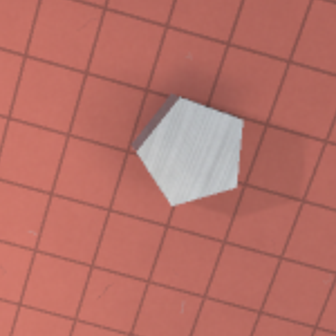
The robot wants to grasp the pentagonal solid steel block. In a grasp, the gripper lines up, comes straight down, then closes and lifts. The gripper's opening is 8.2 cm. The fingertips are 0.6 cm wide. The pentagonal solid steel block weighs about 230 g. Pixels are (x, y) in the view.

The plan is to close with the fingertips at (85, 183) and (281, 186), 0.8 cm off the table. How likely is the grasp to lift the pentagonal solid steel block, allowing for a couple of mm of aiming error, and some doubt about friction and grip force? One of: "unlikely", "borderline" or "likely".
borderline
